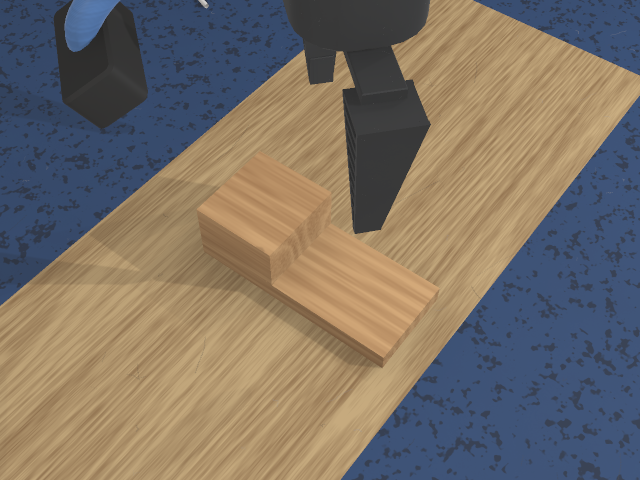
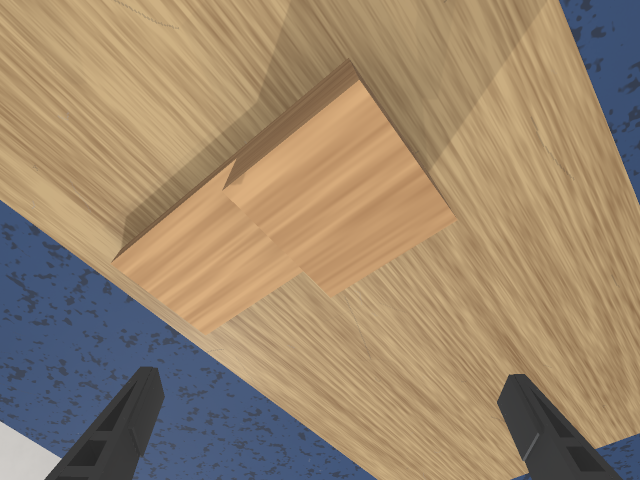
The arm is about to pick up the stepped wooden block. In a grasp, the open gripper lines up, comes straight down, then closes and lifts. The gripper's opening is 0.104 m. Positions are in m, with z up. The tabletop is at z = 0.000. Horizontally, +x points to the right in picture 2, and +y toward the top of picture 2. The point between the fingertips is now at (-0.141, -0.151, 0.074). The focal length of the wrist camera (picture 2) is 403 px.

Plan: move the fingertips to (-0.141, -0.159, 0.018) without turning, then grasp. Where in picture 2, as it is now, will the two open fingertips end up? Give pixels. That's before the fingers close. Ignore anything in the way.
(207, 284) and (447, 291)

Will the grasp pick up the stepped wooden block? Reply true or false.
false

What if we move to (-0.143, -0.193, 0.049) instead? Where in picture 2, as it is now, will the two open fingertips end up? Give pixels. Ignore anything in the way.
(196, 398) and (448, 402)

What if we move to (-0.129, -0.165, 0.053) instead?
(221, 359) and (502, 365)

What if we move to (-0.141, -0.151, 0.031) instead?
(197, 289) and (459, 296)

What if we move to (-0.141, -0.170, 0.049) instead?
(194, 358) and (464, 364)

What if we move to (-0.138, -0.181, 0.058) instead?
(200, 398) and (475, 403)

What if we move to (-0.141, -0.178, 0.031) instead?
(207, 340) and (448, 345)
